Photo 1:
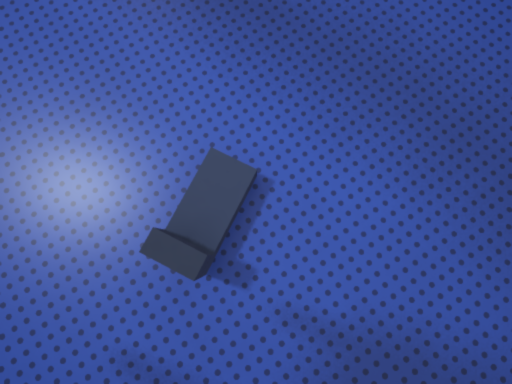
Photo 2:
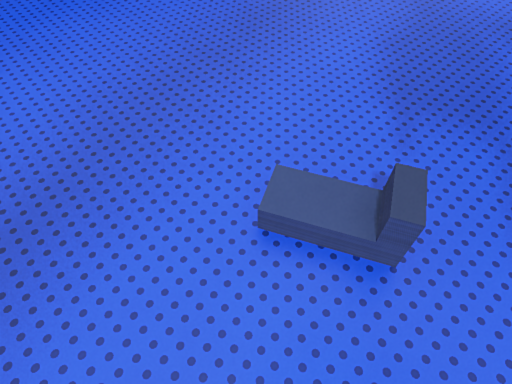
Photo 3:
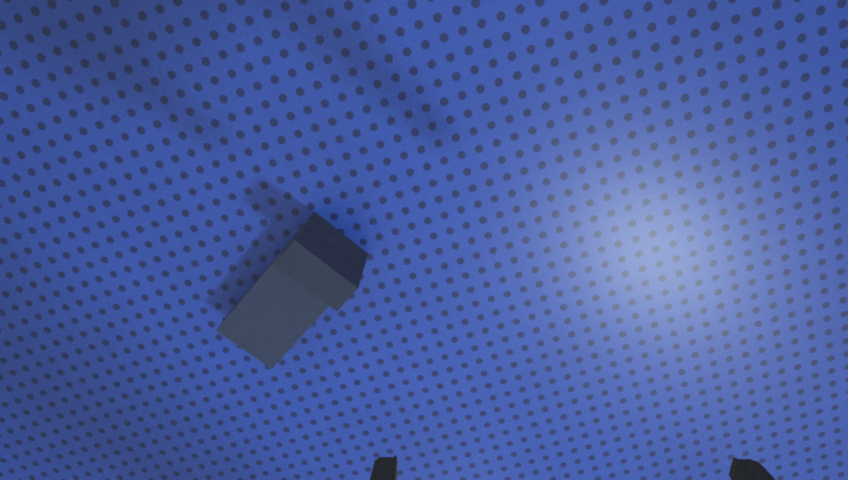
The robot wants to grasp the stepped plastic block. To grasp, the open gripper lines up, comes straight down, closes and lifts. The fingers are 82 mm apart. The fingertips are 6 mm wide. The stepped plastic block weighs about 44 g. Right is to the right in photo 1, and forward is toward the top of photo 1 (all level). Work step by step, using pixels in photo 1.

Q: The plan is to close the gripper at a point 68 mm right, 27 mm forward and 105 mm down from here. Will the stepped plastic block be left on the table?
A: Open fingertips: (90, 244) and (233, 207)
Their height above the table: 25 mm
Way in: clear.
The fingers overlap it by 13 mm from their tips.
They only catch its edge, so the first finger pushes it aside.
Answer: Yes.
